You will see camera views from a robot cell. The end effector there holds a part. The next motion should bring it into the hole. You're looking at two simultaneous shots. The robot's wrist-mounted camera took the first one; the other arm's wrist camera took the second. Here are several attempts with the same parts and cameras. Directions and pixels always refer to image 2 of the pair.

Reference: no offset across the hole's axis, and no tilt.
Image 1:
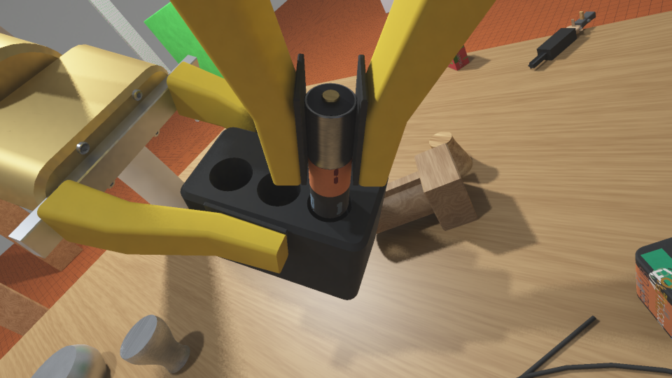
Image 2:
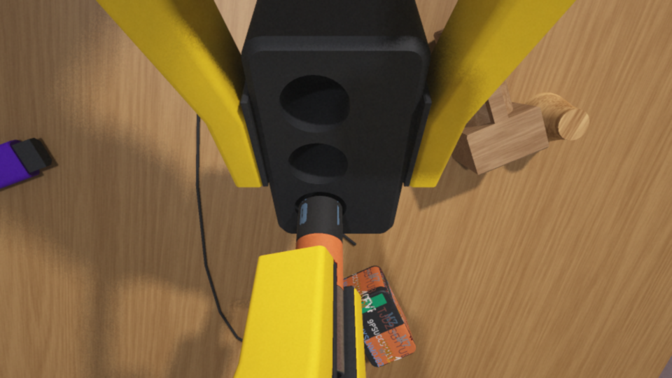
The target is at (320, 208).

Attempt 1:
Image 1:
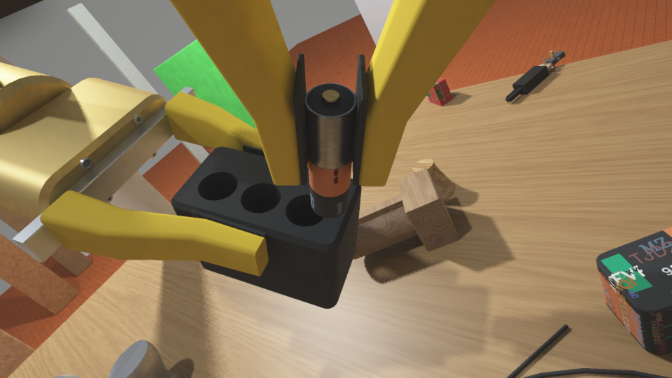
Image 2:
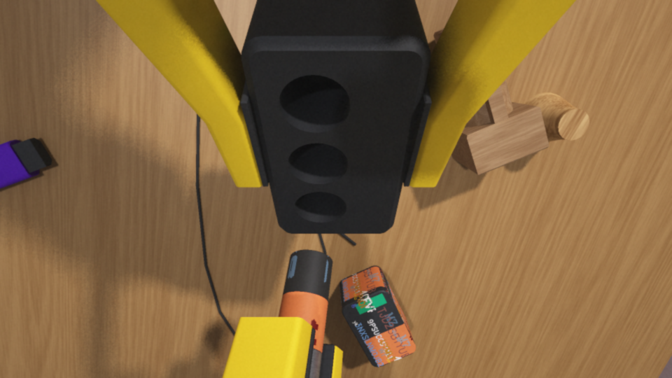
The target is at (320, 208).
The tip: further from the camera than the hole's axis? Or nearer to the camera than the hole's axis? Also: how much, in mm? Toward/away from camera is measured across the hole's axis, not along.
further, 11.7 mm

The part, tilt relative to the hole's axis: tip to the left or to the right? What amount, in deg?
right, 6 degrees

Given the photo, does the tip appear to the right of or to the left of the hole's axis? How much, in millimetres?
left, 2.3 mm

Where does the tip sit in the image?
(311, 258)

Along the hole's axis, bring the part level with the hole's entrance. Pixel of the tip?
(313, 227)

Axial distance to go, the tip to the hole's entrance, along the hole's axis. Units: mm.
12.5 mm

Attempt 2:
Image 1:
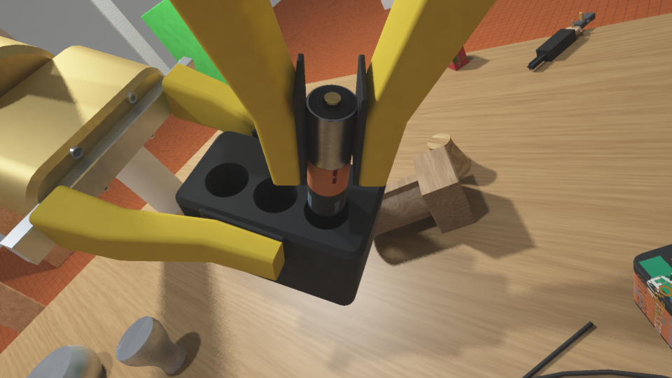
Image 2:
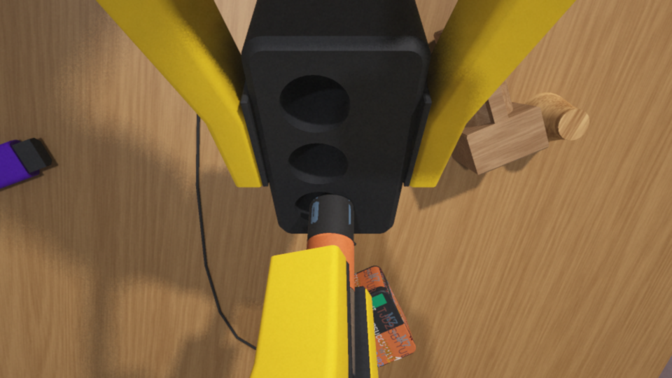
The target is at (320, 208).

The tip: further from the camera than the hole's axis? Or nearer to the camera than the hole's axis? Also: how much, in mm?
nearer, 1.5 mm

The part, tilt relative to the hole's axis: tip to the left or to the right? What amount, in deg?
right, 1 degree

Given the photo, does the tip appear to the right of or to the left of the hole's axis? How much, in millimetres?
right, 3.6 mm

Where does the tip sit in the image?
(331, 206)

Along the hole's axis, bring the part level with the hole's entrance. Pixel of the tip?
(331, 205)

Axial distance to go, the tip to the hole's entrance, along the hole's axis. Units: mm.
0.4 mm

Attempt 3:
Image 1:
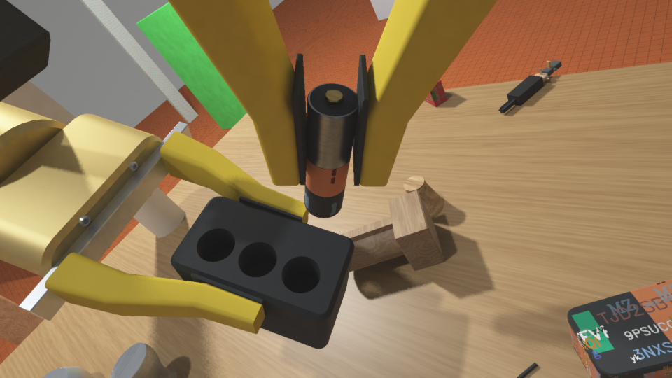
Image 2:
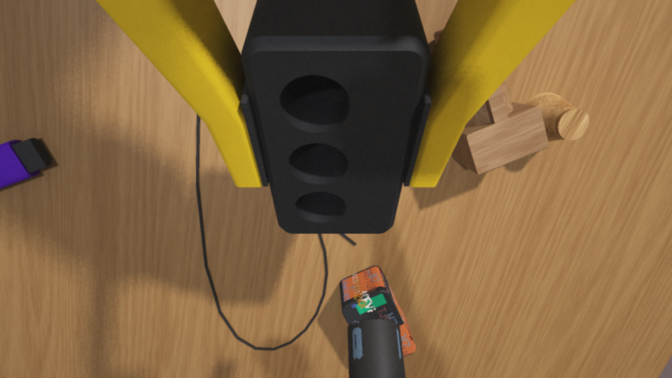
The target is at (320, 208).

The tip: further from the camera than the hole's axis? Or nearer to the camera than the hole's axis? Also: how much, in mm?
further, 4.4 mm

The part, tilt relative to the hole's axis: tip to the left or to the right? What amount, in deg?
left, 1 degree

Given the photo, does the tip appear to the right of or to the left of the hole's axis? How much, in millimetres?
right, 15.2 mm

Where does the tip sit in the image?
(373, 325)

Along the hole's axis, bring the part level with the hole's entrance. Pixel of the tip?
(366, 214)

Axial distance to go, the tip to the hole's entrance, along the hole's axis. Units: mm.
36.9 mm

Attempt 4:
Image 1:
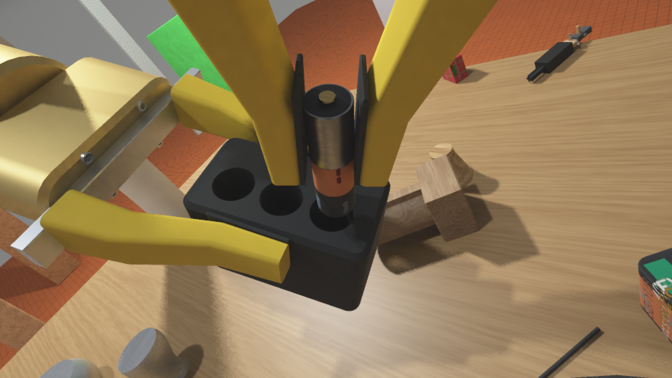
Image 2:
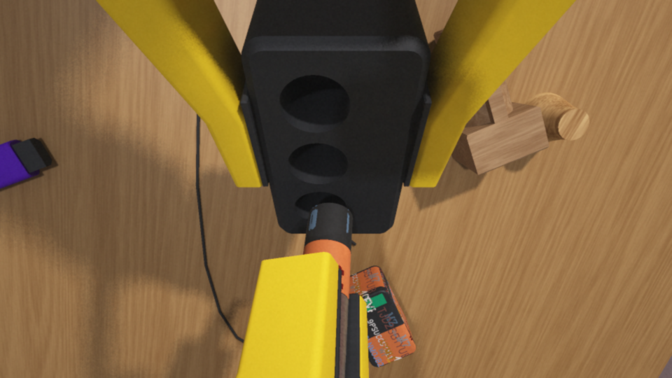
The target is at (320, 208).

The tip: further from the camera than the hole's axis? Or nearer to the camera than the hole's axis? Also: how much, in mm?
further, 0.5 mm

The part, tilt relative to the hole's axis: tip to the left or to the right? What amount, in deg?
right, 4 degrees

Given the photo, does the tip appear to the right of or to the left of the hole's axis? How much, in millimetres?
right, 3.4 mm

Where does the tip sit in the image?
(330, 215)

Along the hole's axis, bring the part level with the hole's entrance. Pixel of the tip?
(330, 209)

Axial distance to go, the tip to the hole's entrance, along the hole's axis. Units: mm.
2.7 mm
